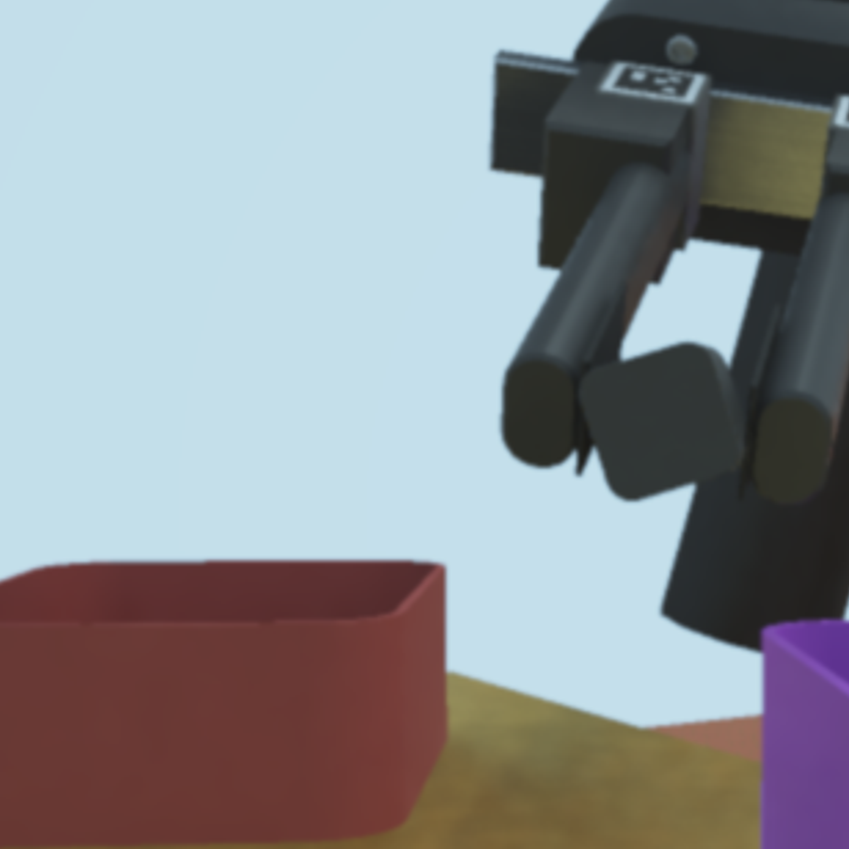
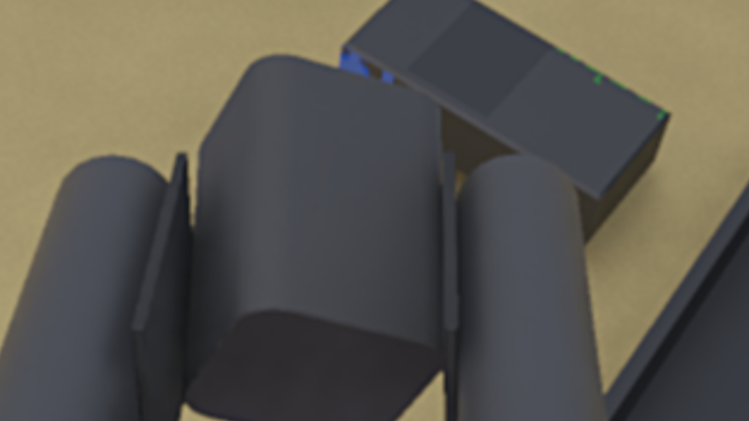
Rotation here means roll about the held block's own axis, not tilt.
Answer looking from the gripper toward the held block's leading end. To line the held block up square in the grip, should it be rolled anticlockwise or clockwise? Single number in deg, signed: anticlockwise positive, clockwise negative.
25.5
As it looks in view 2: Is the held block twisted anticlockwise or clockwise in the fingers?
clockwise
